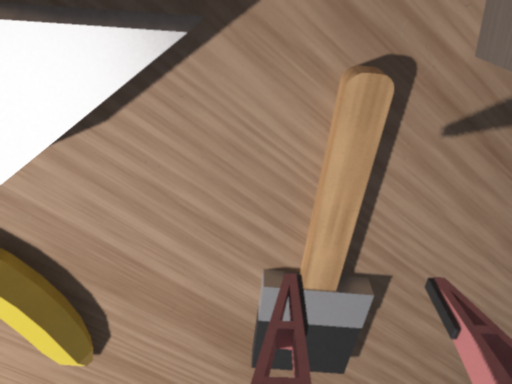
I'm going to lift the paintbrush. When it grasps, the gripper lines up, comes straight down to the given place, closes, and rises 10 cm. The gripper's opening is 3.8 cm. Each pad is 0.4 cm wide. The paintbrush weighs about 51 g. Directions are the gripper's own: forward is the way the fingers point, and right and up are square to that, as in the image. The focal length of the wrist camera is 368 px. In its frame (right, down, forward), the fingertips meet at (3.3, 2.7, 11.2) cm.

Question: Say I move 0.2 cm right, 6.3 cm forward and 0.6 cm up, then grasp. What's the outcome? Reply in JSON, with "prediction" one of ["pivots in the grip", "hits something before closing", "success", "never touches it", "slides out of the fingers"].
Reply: {"prediction": "success"}

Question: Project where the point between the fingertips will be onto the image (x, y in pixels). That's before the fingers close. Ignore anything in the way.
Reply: (336, 168)

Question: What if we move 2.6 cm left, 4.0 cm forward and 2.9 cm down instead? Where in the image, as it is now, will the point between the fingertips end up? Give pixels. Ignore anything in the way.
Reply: (270, 259)

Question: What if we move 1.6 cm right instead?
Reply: (415, 281)

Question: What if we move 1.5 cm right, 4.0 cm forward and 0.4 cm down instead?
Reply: (374, 217)

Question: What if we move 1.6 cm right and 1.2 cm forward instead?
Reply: (401, 255)

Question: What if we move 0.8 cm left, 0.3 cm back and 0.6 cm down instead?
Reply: (335, 301)

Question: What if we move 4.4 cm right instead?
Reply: (506, 283)

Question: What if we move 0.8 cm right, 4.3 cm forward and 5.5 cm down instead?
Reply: (338, 300)

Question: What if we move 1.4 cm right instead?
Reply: (409, 281)
